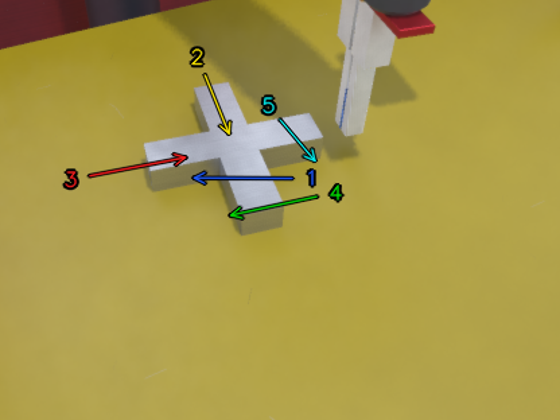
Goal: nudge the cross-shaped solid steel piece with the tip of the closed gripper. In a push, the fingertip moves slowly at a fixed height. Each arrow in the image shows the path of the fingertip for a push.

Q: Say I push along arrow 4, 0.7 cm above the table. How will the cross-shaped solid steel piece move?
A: It slides, and turns clockwise by about 30° (seen from above).

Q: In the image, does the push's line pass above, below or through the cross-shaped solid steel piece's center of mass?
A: Below it

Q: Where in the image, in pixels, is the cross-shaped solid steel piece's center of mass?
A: (234, 151)

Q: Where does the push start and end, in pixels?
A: From (317, 196) to (230, 215)
